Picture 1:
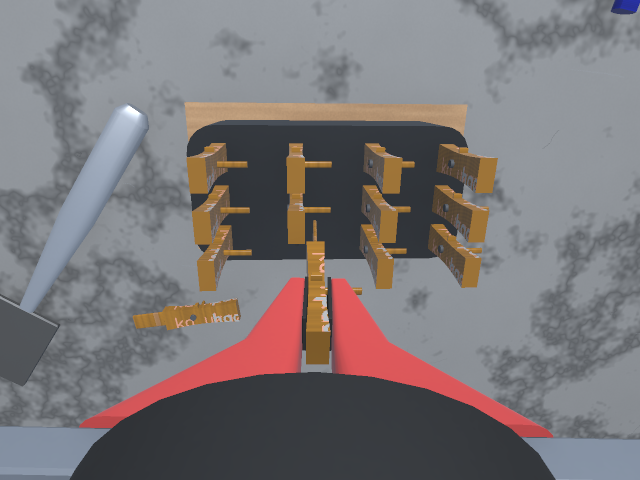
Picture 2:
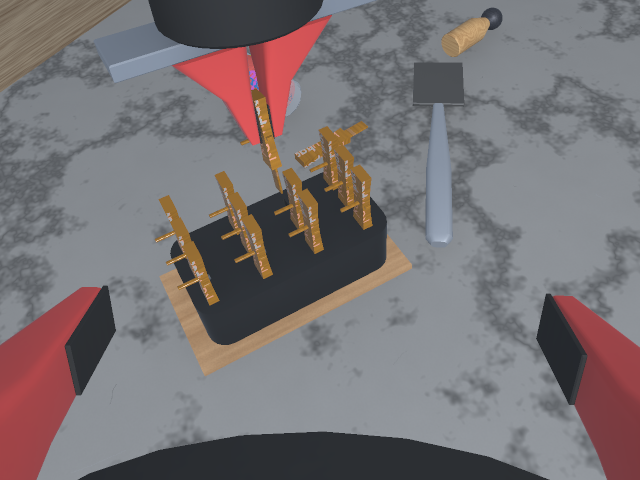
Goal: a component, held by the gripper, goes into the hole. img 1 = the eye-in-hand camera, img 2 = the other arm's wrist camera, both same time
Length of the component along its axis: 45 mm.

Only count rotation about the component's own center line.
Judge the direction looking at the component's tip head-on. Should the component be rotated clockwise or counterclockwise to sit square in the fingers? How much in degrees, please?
0°
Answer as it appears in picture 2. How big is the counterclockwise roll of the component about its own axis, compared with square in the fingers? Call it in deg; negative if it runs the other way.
0
